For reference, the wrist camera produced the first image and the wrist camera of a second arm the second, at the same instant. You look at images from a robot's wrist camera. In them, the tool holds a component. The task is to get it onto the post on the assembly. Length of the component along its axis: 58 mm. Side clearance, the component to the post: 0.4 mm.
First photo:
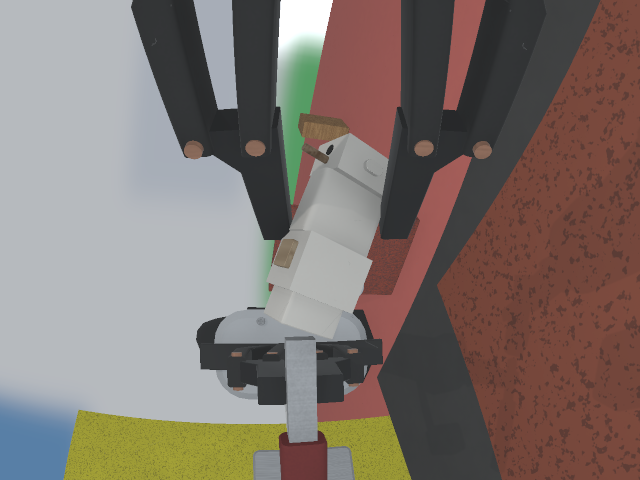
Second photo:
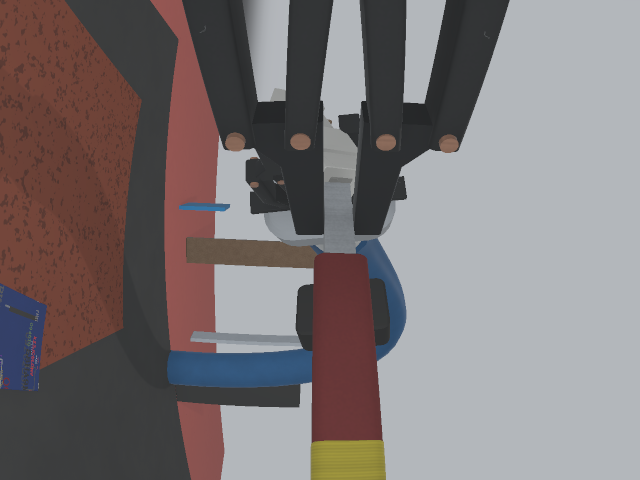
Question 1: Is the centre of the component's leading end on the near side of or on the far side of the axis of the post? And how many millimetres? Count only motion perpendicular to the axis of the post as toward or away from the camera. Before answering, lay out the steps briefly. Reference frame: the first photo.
The first photo: leading end at (297, 326), post at (299, 338)
The second photo: leading end at (338, 184), post at (336, 189)
Let g be the gap along the axis, d the offset away from the first photo's camera, and s the offset to the right in the first photo
s ≈ -0.8 mm
In the first photo it looks 3.6 mm out along the axis: 0.98 g + 0.2 d = 3.6
In the second photo it looks 1.5 mm out along the axis: 0.64 g + 0.77 d = 1.5
Solving: g = 3.9 mm, d = -1.3 mm
Answer: Near side, 1.3 mm
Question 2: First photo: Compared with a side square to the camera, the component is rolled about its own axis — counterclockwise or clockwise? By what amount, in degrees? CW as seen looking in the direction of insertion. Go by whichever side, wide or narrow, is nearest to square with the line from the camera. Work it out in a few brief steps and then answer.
Across its leading end, its midline runs from (271, 317) to (321, 334)
Square to the camera, that would run from (269, 315) to (325, 337)
So it's rolled about 29° counterclockwise
Answer: Counterclockwise, 29 degrees
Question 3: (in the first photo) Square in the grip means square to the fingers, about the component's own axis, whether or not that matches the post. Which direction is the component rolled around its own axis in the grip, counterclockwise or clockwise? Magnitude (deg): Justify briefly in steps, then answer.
Across its leading end, its midline runs from (271, 317) to (321, 334)
Square in the fingers, that would run from (269, 315) to (325, 337)
So it's rolled about 32° counterclockwise
Answer: Counterclockwise, 32 degrees
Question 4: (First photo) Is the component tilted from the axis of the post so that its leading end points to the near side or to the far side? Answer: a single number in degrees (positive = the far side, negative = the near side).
-5
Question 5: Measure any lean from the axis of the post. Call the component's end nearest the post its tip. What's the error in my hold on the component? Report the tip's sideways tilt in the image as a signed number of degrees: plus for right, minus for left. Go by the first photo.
-21°
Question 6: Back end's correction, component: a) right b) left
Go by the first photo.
b
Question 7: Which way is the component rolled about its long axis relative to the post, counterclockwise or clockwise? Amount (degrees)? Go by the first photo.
Counterclockwise, 20 degrees
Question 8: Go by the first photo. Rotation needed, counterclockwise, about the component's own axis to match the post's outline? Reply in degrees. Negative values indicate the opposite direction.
-20
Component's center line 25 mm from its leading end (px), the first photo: (326, 249)
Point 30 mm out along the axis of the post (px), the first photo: (298, 240)
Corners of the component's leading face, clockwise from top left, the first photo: (262, 312), (310, 329), (333, 340), (280, 323)
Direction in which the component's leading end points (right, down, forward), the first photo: [-0.35, 0.92, -0.19]
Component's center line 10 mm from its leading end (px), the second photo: (328, 168)
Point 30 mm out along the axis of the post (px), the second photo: (334, 143)
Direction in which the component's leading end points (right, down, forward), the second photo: [0.38, 0.73, -0.57]
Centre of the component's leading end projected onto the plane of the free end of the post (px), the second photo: (338, 191)
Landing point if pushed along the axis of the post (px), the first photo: (297, 339)
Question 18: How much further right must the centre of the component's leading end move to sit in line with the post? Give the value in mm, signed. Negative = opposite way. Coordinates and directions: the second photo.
-0.8
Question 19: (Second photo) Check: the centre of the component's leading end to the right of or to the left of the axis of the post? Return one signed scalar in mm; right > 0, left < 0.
0.8
